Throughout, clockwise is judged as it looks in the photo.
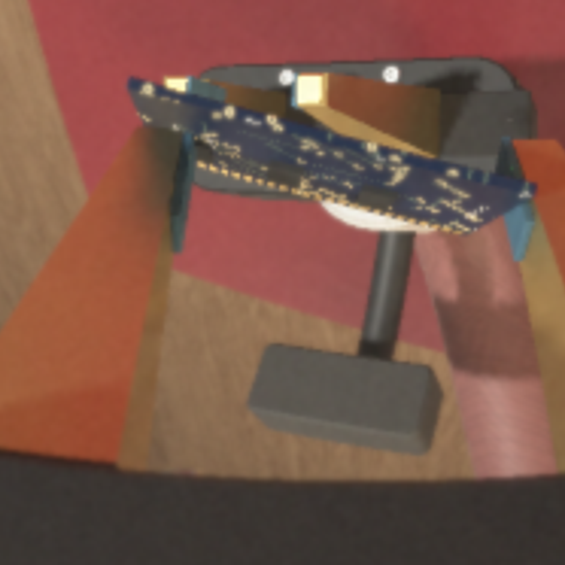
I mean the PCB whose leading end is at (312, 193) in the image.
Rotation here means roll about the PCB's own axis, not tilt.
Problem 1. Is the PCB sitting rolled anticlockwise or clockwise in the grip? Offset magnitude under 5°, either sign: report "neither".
clockwise

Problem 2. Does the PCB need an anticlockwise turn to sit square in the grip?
yes
